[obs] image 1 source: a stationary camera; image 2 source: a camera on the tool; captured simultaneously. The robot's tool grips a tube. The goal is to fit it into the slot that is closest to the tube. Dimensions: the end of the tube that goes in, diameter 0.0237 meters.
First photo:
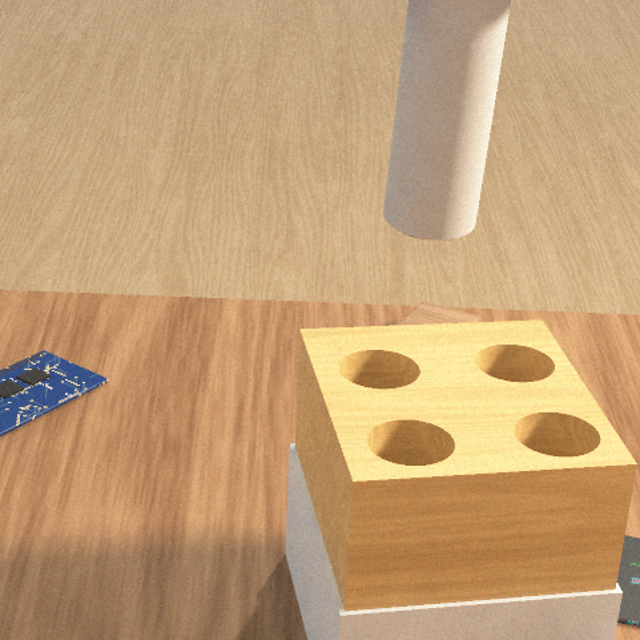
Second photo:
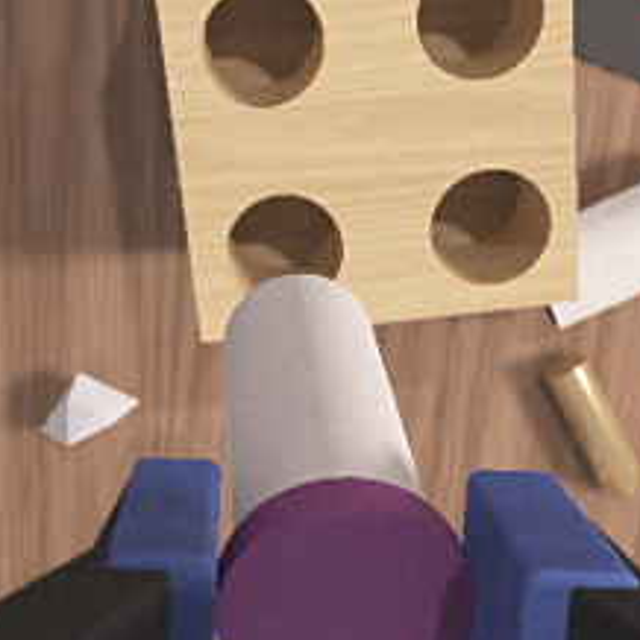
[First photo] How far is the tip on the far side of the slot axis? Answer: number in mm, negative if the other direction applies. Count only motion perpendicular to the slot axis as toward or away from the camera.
2

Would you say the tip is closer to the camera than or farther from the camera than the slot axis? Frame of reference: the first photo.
Farther

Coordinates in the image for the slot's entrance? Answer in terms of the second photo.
(284, 251)

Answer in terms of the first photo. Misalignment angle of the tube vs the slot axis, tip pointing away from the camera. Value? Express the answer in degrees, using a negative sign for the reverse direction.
5

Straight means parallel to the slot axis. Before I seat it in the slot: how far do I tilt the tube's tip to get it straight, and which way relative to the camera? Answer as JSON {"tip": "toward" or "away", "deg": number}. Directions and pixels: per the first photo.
{"tip": "toward", "deg": 5}

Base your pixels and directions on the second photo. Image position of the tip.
(296, 340)

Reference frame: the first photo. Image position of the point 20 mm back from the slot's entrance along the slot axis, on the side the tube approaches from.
(416, 378)

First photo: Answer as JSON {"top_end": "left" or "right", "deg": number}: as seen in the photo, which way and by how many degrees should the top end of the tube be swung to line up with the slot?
{"top_end": "left", "deg": 3}

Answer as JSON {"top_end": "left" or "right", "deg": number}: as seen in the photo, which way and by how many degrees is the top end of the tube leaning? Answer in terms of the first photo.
{"top_end": "right", "deg": 3}

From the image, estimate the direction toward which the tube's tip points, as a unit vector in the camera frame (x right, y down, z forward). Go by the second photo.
[0.02, -0.44, 0.90]

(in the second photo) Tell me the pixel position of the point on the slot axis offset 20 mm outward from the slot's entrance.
(287, 278)

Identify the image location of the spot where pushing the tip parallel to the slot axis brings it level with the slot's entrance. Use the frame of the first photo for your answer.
(410, 438)

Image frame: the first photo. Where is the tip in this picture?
(428, 220)

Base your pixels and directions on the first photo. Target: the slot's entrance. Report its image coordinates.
(410, 442)

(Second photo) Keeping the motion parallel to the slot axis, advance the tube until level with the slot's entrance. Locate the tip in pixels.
(285, 241)
